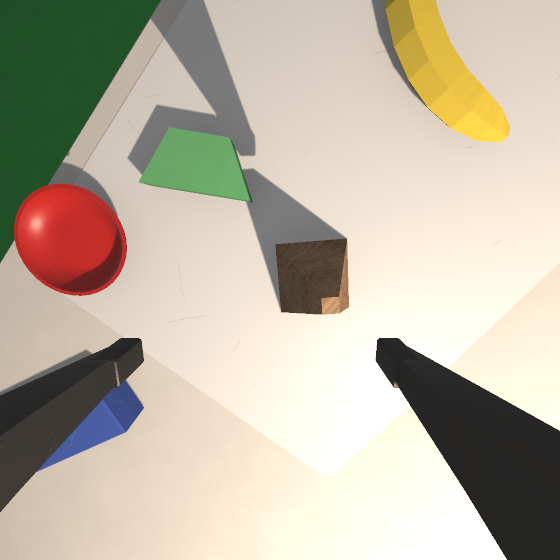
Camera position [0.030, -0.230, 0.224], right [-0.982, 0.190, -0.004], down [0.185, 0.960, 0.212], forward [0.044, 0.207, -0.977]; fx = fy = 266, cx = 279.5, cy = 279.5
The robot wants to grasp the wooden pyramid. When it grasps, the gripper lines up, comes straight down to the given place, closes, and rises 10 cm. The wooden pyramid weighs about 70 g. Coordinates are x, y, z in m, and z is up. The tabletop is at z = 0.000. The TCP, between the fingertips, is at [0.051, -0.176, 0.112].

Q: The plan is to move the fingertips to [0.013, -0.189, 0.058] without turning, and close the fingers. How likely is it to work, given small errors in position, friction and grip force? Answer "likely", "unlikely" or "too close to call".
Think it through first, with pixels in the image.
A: Open fingertips: [237, 282] and [403, 281]
Their height above the table: 0.058 m
Way in: clear.
The fingers overlap it by 0.024 m from their tips.
Width at the pads: 0.024 m
Once gripped, the pads press on it about 20° from head-on.
Weight: about 70 g
Center of mass: [316, 282], 0.008 m horizontally from the middle of where it's gripped
The pads can hold that.
Answer: likely

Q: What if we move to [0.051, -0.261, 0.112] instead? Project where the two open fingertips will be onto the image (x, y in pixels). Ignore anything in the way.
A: [78, 152] and [350, 151]
